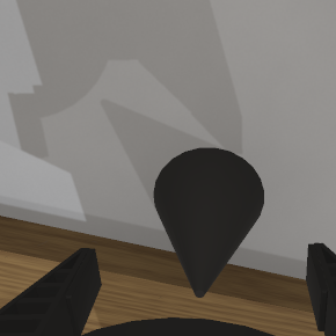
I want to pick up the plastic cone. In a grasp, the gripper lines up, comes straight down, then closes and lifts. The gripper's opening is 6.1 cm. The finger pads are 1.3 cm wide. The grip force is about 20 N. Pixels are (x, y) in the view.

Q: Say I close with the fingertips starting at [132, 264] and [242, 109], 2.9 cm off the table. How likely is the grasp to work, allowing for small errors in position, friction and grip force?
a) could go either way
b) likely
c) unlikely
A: c
